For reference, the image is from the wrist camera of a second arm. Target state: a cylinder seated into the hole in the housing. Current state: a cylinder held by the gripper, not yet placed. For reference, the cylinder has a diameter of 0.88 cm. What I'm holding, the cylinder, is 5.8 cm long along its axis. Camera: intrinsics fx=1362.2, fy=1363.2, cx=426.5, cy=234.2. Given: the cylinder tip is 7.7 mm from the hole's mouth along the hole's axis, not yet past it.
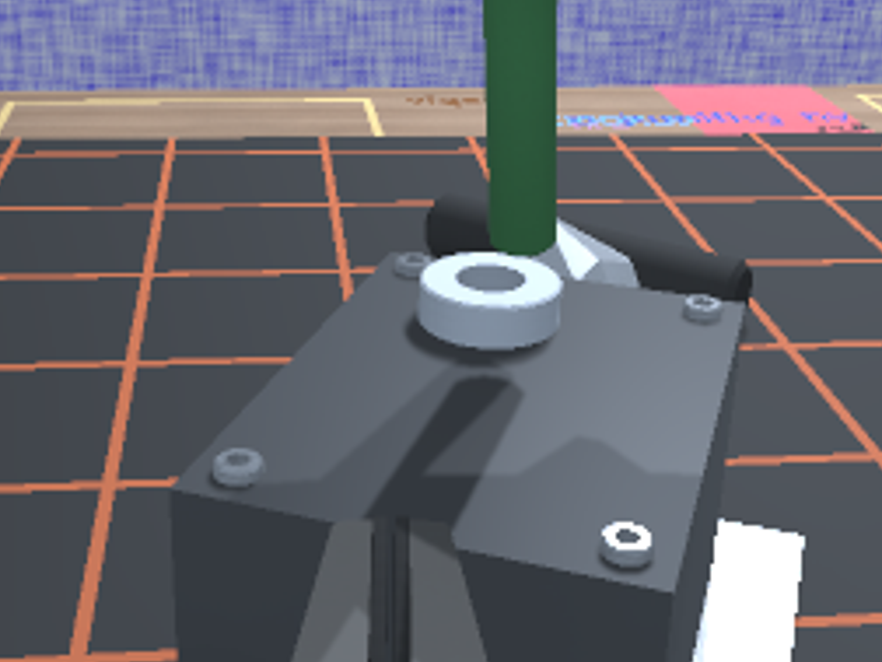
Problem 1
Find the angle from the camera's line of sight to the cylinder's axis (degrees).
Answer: 59°
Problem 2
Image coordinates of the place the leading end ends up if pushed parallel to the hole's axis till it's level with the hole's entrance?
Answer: (519, 297)
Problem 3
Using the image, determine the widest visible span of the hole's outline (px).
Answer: 70 px
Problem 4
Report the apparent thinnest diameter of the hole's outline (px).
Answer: 27 px
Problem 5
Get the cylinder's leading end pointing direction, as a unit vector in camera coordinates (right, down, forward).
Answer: [0.05, 0.86, 0.50]
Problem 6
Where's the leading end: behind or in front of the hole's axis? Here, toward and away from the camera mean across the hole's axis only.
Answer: In front
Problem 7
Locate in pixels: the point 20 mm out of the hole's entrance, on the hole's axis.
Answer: (497, 137)
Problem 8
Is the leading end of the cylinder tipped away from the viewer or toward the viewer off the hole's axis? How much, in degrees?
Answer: Away, 9°
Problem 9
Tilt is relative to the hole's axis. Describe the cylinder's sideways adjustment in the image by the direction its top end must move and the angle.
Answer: Right, 4°
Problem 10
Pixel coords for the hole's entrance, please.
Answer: (490, 278)
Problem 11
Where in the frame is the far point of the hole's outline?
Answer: (491, 264)
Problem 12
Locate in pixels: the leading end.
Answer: (523, 243)
